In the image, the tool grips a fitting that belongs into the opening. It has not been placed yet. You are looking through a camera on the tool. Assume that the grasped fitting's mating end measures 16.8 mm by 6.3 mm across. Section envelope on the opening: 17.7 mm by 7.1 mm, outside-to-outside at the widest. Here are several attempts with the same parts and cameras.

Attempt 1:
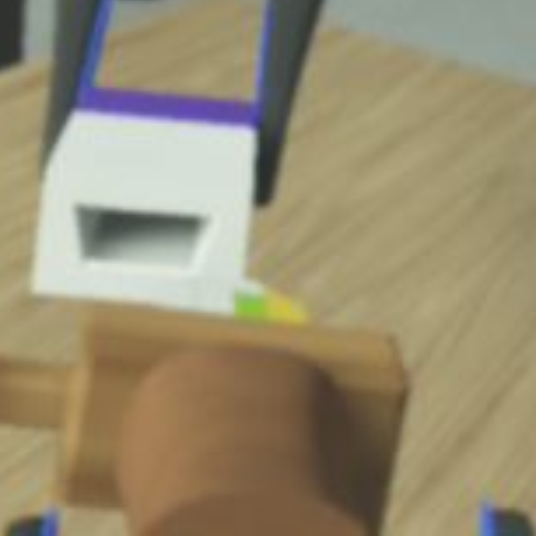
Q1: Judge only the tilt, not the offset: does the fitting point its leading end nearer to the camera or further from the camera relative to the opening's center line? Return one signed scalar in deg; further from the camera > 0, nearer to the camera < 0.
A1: -1
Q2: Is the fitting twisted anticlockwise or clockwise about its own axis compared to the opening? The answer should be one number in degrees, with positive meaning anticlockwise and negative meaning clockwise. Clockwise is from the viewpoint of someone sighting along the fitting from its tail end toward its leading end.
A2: -4
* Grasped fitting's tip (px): [222, 287]
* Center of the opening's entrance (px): [142, 240]

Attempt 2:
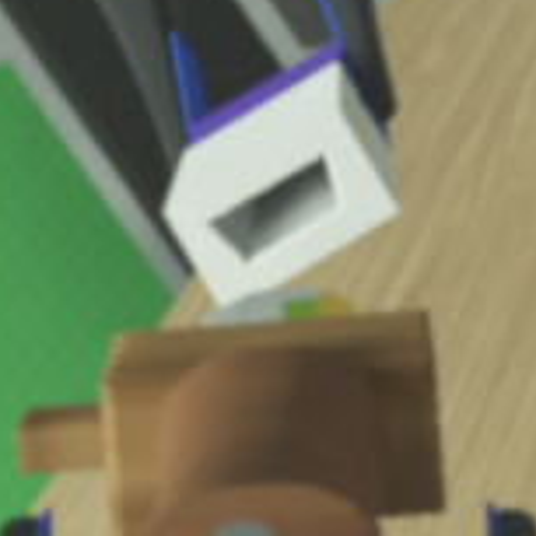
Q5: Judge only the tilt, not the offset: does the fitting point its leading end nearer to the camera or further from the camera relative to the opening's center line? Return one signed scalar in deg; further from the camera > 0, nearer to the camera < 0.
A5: 0
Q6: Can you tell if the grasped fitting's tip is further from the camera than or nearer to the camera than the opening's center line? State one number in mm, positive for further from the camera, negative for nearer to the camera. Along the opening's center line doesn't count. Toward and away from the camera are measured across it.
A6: 4.5
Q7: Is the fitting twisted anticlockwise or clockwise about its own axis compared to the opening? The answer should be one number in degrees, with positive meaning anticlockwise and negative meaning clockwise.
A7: -26
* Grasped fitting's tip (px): [284, 299]
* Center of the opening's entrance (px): [281, 212]
